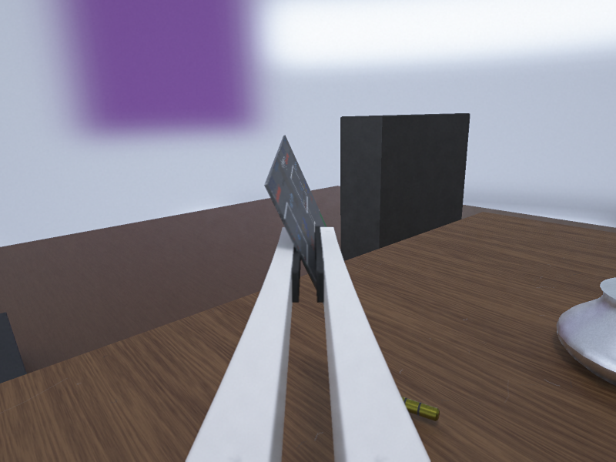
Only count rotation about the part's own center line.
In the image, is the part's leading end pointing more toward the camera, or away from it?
away

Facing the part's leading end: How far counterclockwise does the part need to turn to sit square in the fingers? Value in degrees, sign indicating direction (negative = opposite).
24
